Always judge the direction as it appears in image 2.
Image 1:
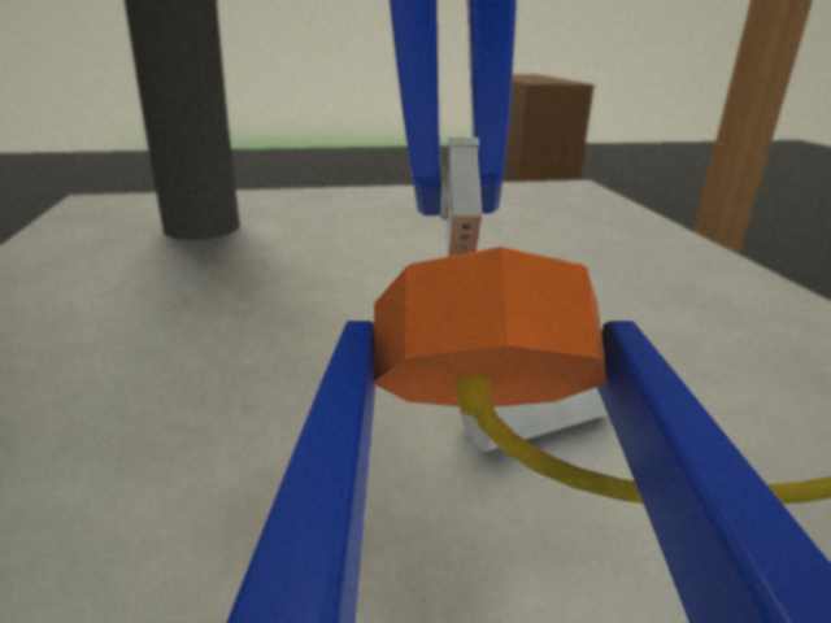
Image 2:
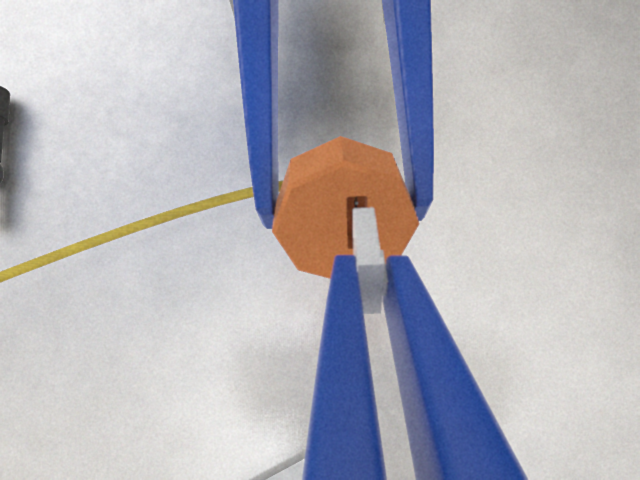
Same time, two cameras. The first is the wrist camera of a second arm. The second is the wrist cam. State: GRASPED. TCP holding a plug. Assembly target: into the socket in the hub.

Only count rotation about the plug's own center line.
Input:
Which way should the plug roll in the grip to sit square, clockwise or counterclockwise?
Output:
Clockwise
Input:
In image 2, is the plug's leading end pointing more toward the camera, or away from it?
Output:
Away
